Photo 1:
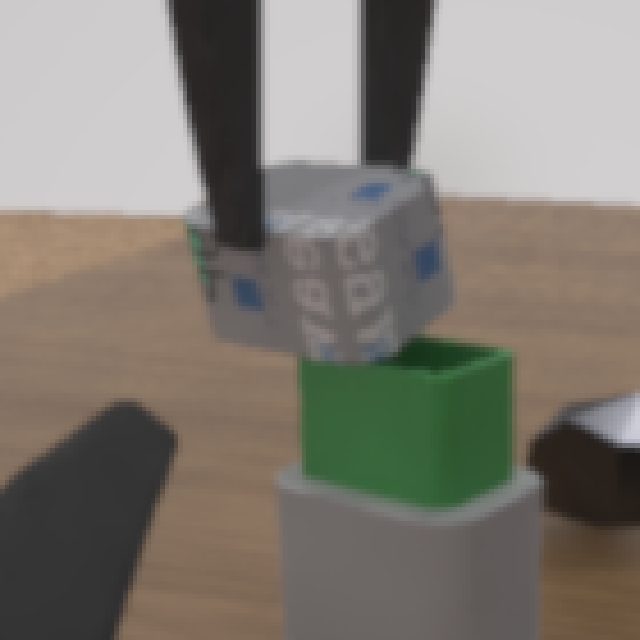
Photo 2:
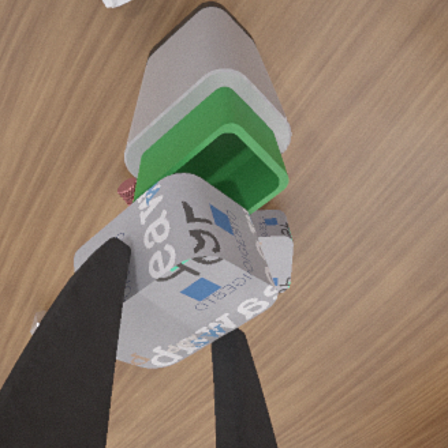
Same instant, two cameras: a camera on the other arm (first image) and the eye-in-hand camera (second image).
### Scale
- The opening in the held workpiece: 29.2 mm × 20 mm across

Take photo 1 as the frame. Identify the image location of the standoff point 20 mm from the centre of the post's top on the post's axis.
(402,212)
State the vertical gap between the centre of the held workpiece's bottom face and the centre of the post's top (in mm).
3.4 mm
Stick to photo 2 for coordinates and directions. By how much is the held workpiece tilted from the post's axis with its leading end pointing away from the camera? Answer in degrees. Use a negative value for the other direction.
-11
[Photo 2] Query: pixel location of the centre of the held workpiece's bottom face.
(161,240)
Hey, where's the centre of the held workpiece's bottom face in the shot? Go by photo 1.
(333,316)
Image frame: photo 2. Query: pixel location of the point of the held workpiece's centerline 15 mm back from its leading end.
(173,301)
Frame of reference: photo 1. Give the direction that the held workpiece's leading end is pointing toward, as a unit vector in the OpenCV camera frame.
[0.16, 0.86, 0.49]
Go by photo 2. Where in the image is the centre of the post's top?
(210,193)
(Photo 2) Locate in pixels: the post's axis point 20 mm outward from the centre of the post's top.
(213,259)
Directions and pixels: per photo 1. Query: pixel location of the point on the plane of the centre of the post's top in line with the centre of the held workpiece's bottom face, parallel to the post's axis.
(333,337)
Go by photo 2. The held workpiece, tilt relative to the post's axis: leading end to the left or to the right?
Left
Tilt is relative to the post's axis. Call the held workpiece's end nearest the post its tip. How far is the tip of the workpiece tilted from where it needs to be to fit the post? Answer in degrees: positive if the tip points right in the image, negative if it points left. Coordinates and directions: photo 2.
-11°
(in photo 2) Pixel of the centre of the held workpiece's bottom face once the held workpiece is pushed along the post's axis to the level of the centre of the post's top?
(162,230)
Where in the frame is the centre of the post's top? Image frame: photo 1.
(404,350)
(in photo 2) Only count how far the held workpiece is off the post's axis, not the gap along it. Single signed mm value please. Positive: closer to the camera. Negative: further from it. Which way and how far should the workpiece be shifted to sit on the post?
9.4
